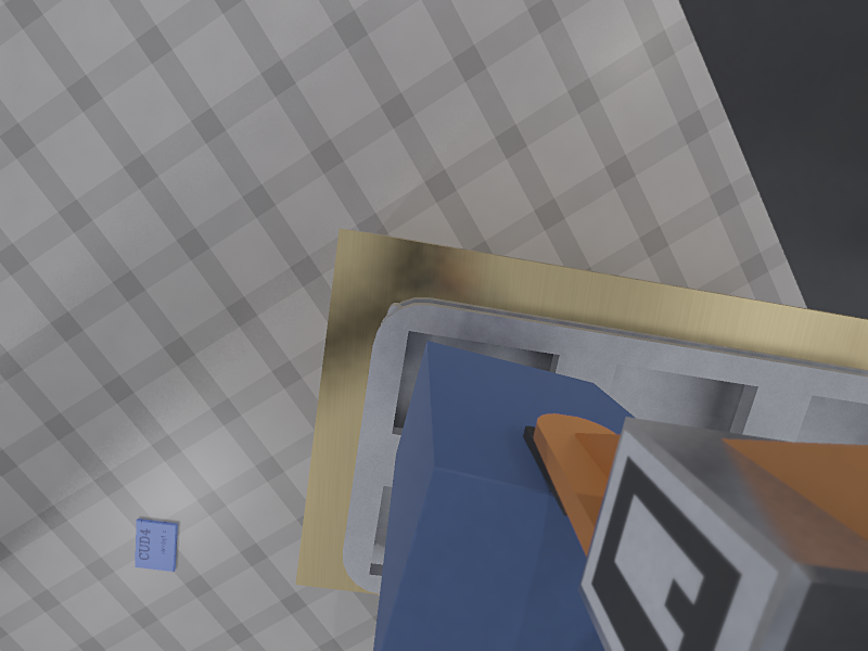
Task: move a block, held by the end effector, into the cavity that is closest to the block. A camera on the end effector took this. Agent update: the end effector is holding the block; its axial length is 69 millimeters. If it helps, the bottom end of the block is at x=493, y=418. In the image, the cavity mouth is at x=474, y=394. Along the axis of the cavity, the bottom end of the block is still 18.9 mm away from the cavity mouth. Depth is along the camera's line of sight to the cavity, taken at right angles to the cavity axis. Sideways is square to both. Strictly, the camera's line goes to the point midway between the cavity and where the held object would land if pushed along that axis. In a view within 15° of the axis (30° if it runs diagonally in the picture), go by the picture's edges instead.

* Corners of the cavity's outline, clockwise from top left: x=408, y=330, x=559, y=354, x=536, y=454, x=391, y=433
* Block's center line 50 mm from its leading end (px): x=539, y=531
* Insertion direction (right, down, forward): [-0.03, -0.20, 0.98]
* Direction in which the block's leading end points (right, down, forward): [-0.03, -0.20, 0.98]
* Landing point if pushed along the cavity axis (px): x=484, y=395

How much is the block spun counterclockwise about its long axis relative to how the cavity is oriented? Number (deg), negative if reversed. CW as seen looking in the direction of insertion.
-5

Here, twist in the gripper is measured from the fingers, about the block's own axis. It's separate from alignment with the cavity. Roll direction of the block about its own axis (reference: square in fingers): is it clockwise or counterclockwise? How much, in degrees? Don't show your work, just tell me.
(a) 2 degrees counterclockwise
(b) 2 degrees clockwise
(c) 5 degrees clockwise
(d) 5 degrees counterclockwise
c
